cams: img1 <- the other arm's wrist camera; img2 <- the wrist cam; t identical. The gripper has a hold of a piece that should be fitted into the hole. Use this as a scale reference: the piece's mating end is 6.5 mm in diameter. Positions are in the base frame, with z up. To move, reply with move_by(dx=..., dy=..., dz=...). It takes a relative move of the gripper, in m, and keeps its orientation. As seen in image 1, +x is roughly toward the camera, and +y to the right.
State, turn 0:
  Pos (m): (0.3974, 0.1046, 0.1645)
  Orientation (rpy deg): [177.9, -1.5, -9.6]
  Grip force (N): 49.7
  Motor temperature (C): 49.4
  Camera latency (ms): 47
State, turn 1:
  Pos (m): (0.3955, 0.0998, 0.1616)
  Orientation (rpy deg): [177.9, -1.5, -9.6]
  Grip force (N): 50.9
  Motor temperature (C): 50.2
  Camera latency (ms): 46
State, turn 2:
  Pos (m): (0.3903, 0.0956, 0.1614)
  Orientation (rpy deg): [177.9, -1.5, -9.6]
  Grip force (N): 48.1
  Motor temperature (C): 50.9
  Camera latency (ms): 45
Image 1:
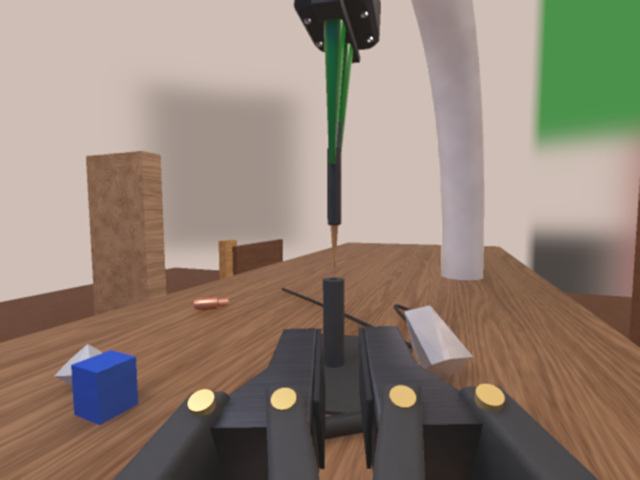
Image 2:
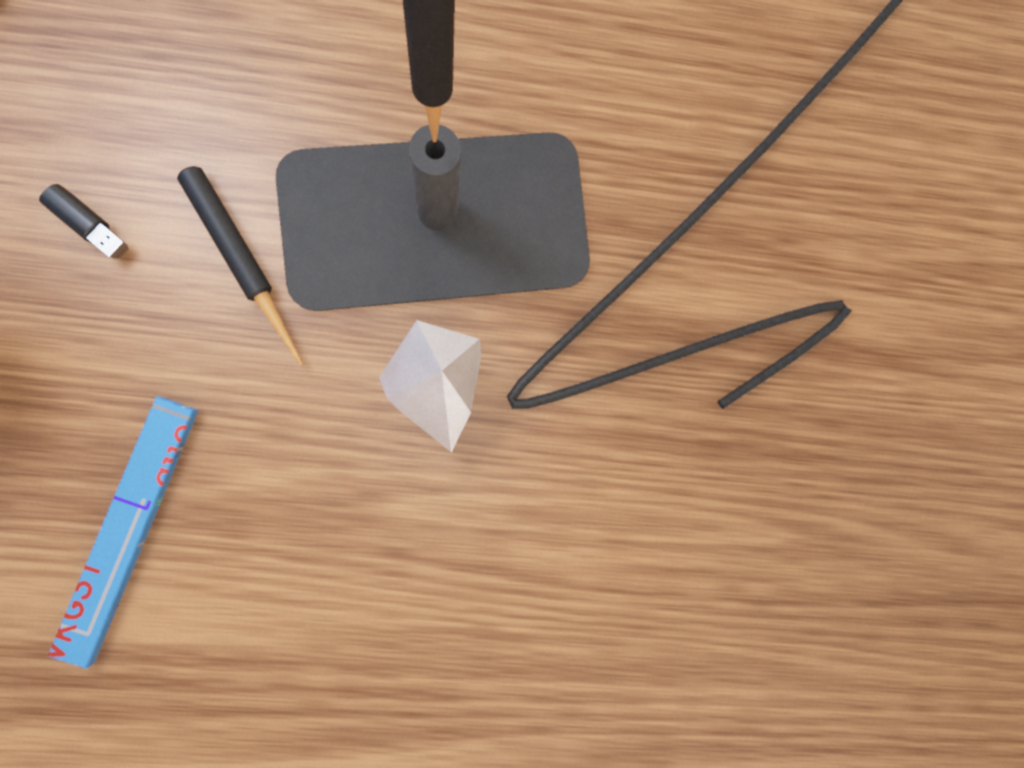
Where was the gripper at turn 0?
(0.3974, 0.1046, 0.1645)
